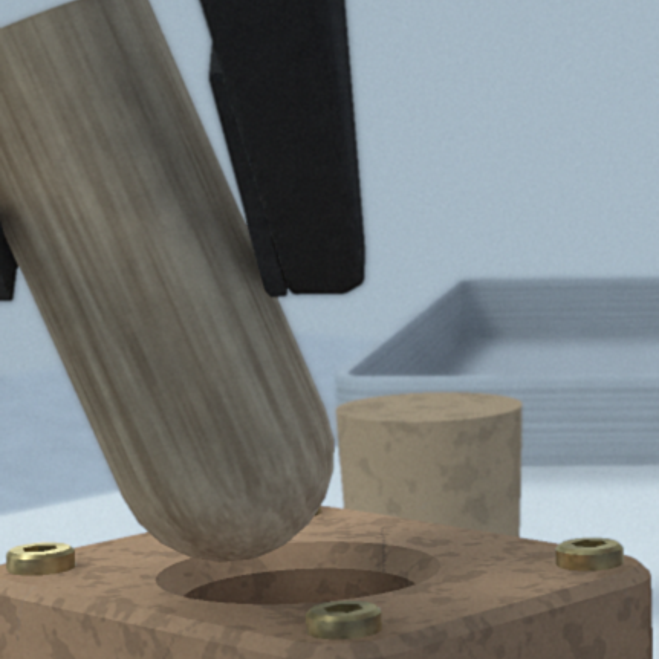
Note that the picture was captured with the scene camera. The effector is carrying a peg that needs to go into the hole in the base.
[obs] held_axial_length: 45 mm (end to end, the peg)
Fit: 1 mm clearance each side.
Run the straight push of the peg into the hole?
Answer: No. Tilt the peg's back end 21° right and 5° to the near side, pivoting on its bottom. Shift the peg 2.5 mm right and 5.3 mm to the far side. Then slide it straight in.
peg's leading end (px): (267, 550)
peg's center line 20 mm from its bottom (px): (167, 323)
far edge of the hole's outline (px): (297, 547)
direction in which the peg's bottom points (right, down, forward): [0.37, 0.92, 0.16]
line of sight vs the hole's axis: 77°
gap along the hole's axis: 3.1 mm
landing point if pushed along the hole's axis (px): (269, 586)
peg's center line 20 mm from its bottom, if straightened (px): (256, 306)
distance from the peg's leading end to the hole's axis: 5.9 mm
